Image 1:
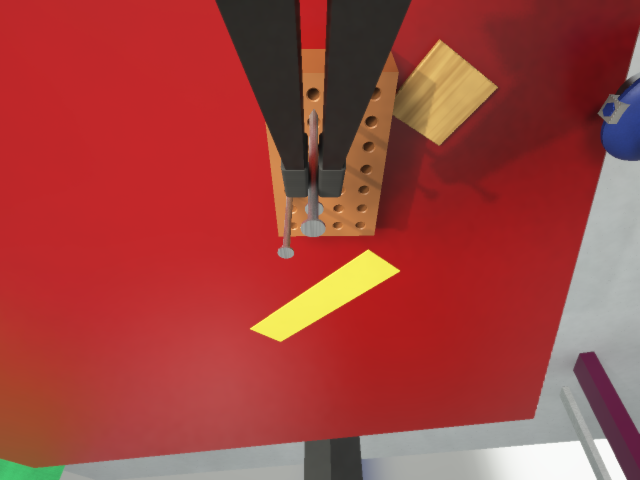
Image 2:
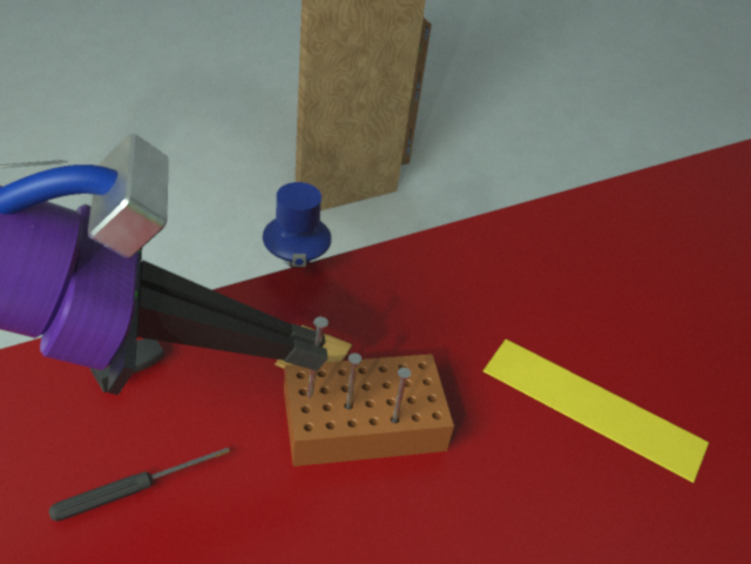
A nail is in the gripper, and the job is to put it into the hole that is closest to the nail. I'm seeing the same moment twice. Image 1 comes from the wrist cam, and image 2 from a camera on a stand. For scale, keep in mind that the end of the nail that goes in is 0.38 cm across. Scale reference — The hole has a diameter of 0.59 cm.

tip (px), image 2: x=309, y=399
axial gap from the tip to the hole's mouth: 10 mm
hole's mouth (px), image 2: x=306, y=409
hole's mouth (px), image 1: x=313, y=94
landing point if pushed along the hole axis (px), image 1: x=313, y=98
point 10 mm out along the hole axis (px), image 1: x=313, y=105
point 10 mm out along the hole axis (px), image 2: x=306, y=399
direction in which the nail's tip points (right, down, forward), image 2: [-0.15, 0.71, 0.68]
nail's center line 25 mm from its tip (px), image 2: x=313, y=375
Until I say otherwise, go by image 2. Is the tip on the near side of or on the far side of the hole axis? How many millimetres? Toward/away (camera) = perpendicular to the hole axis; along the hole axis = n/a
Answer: 0 mm
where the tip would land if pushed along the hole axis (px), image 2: x=308, y=408
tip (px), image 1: x=313, y=109
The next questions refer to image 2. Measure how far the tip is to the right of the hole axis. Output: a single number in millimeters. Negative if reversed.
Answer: 2
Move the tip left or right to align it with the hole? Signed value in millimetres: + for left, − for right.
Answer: 2
